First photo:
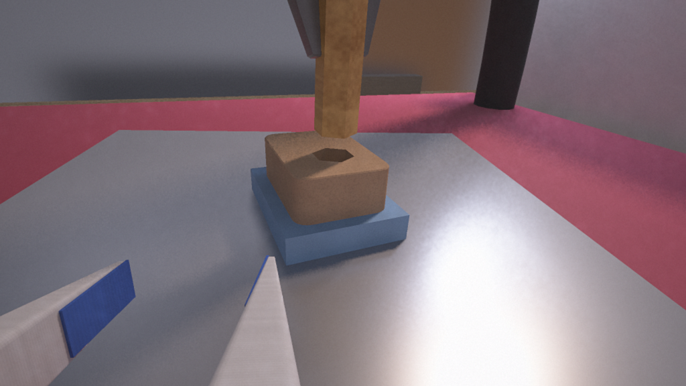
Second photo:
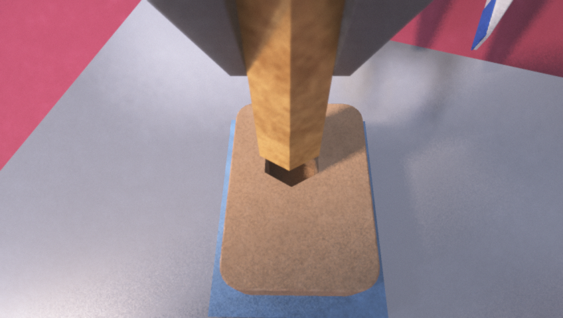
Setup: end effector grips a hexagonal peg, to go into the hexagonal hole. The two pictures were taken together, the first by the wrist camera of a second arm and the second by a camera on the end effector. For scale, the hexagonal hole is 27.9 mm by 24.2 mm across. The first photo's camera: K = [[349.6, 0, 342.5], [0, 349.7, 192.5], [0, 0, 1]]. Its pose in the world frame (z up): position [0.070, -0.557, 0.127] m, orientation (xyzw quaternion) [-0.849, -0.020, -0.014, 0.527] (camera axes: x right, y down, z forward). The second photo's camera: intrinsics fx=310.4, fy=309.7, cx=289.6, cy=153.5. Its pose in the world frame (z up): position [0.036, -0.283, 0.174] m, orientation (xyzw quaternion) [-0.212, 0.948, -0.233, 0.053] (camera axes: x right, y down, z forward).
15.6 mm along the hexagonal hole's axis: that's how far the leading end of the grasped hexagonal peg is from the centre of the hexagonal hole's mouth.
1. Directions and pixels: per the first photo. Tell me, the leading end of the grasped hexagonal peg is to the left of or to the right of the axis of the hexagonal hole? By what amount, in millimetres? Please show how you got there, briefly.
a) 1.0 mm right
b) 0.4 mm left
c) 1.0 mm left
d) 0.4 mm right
Leading end at x=335, y=131, hexagonal hole at x=333, y=154
Gap along the axis ≈ 15.6 mm
Pushed straight in, it lands at x=334, y=154
Its miss has a component of 1.5 px to the right
Scale that way ≈ 1.53 px/mm
Offset = 1.5 / 1.53 = 1.0 mm
Answer: a
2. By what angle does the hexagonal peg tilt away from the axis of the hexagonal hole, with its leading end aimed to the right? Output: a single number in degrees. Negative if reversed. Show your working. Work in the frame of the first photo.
Leading end at x=335, y=131
50 mm back along its center line: x=339, y=46
If it were straight, that would be at x=338, y=45
The difference has a component of 1.4 px to the right
At about 1.77 px/mm, that's 1.4 / 1.77 = 0.8 mm
Its back end leans asin(0.8 / 50) = 1° that way, so its leading end points to the left
Answer: -1
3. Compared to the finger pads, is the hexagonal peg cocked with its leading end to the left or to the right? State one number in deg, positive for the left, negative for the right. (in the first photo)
0
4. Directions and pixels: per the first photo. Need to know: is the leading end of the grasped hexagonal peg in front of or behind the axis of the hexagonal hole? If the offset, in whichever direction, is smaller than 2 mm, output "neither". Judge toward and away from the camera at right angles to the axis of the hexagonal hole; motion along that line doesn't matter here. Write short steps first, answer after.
The first photo: leading end at x=335, y=131, hexagonal hole at x=333, y=154
The second photo: leading end at x=289, y=141, hexagonal hole at x=291, y=158
Let g be the gap along the axis, d the offset away from the first photo's camera, and s the offset to the right in the first photo
s ≈ 1.0 mm
In the first photo it looks 14.8 mm out along the axis: 0.94 g + 0.34 d = 14.8
In the second photo it looks 7.1 mm out along the axis: 0.45 g - 0.82 d + 0.35 s = 7.1
Solving: g = 15.6 mm, d = 0.3 mm
Answer: neither
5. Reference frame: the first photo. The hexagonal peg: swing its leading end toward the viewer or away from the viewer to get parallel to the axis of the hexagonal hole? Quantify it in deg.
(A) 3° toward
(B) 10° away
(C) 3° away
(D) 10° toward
A
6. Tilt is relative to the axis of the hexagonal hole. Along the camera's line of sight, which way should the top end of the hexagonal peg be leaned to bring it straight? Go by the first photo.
Away from the camera
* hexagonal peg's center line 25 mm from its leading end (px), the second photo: x=289, y=101
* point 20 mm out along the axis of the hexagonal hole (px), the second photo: x=291, y=136
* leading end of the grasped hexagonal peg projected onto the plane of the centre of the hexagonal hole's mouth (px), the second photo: x=289, y=158
